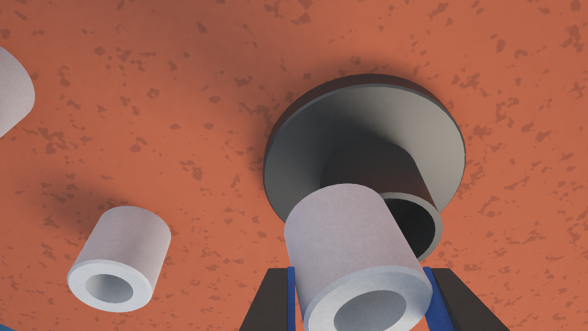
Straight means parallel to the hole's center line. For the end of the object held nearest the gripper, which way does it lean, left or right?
right
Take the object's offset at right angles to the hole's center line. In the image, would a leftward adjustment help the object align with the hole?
No
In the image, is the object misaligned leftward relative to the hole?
Yes
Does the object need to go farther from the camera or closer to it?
Farther from the camera, by 10.3 mm.
